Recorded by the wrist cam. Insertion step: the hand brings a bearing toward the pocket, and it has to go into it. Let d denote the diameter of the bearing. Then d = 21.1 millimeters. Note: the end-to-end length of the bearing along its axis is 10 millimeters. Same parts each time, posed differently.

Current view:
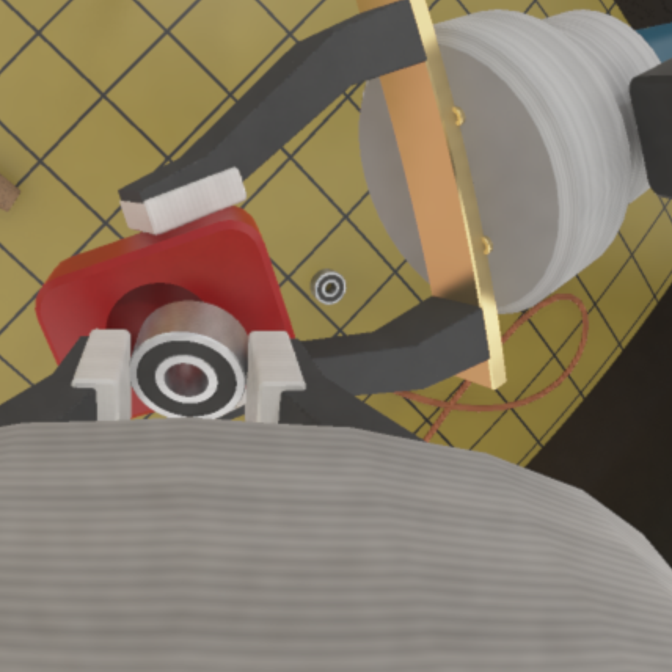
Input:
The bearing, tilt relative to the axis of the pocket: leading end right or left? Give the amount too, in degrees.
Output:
7 degrees right
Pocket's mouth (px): [160, 335]
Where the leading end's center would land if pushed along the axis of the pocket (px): [194, 338]

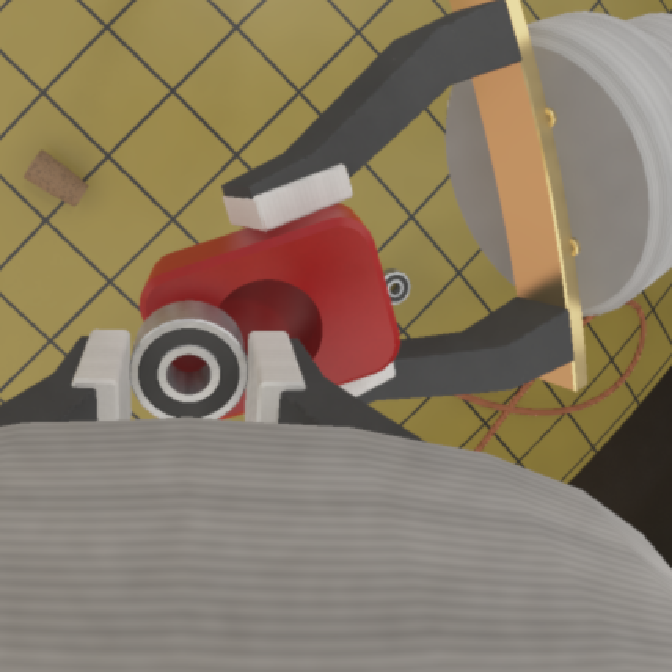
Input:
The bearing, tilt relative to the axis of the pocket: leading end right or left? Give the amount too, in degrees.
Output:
4 degrees left
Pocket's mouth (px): [267, 332]
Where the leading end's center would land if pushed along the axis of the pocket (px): [190, 345]

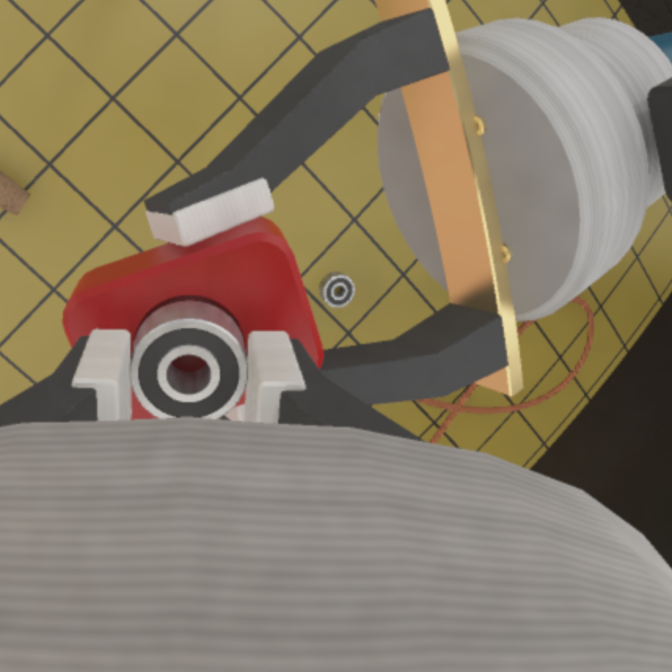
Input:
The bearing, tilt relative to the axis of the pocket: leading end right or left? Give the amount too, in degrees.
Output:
0 degrees
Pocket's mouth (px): [189, 347]
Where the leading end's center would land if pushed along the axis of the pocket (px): [189, 347]
